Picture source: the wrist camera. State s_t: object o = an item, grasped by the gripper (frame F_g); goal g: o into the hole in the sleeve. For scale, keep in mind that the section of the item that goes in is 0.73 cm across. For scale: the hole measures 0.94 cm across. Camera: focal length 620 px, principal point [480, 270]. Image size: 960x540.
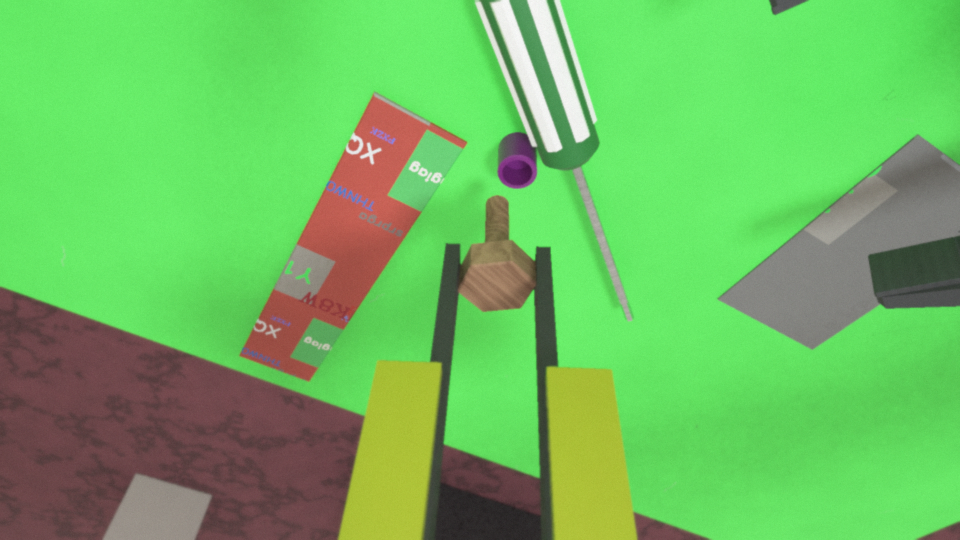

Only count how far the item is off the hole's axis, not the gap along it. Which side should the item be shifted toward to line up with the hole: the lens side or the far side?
the lens side
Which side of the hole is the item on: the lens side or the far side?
the far side
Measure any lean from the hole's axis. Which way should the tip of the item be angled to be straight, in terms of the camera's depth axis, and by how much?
Away from the camera, 4°
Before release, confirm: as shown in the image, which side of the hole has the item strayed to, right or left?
Left
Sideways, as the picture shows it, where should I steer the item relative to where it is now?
Further right
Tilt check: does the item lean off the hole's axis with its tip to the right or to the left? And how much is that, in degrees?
1° left
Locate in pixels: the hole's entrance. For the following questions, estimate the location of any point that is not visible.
[517, 173]
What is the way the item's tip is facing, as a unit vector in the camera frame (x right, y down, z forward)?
[0.02, -0.72, 0.70]
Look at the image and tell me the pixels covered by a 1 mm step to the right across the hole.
3.2
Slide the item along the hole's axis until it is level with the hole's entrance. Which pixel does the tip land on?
[497, 189]
